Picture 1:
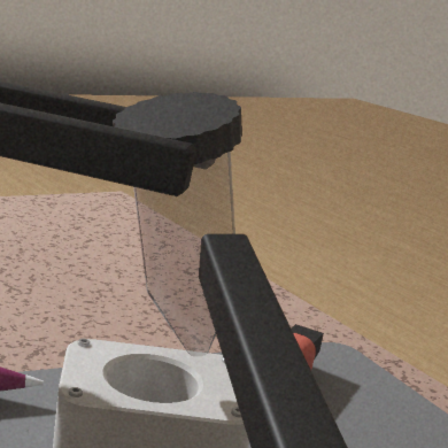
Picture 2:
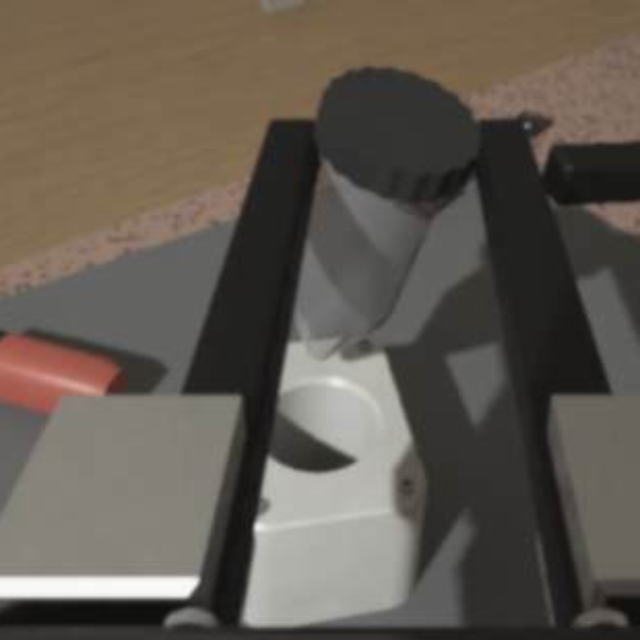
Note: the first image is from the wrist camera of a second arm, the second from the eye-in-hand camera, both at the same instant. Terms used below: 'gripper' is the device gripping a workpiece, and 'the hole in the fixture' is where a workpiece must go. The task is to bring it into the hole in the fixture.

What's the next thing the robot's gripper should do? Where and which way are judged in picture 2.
Tilt the workpiece's top 11.8 degrees left and 11.4 degrees farther from the camera, pivoting on its tip. Shift the workpiece 12.9 mm closer to the camera. Then slide it straight in.
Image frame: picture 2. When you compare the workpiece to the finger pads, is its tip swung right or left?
Left
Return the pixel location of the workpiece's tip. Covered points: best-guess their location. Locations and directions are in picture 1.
(198, 350)
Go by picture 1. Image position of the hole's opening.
(152, 376)
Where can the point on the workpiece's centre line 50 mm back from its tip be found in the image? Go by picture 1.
(184, 208)
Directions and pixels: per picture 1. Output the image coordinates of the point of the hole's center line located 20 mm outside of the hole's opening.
(160, 320)
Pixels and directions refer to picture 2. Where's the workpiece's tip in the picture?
(319, 349)
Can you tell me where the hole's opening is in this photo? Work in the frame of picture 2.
(318, 421)
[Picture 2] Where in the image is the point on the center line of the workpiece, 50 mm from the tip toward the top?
(368, 214)
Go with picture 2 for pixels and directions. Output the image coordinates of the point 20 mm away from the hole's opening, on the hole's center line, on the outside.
(320, 361)
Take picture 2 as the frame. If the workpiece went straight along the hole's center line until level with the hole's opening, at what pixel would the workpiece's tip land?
(318, 385)
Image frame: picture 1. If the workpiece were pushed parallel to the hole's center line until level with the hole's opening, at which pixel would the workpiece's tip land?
(192, 384)
